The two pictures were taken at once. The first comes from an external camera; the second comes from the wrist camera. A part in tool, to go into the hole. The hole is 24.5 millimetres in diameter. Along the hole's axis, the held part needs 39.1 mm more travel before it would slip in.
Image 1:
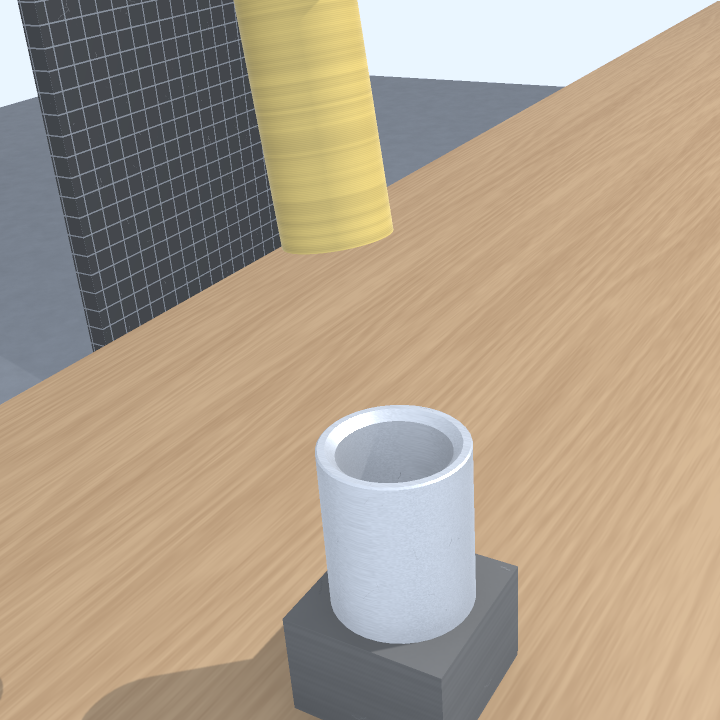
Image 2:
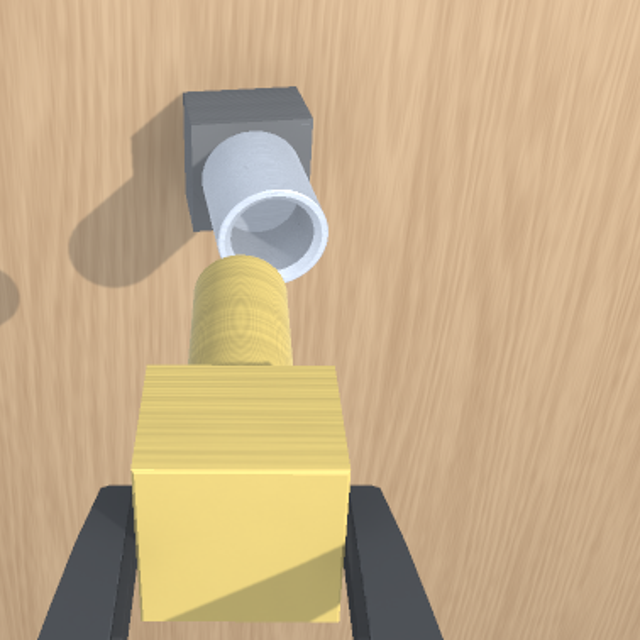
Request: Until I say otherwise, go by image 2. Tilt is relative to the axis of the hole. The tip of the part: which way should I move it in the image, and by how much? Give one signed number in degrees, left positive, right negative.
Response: 7°
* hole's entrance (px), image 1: [393, 443]
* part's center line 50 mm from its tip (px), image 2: [240, 429]
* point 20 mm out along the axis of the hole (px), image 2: [287, 278]
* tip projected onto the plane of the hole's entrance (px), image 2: [219, 215]
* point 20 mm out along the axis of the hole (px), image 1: [387, 356]
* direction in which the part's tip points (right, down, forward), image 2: [0.00, -0.46, 0.89]
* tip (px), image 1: [337, 238]
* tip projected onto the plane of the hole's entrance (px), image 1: [351, 406]
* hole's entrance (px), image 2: [273, 239]
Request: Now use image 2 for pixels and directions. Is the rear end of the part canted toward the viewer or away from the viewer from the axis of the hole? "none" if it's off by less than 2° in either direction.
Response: toward
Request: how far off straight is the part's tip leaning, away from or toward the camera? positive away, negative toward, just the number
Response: +6°
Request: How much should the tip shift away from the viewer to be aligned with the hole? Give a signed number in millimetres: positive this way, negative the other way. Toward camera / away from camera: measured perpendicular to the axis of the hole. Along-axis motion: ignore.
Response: 13.2
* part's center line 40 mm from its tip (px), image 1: [301, 32]
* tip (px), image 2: [240, 295]
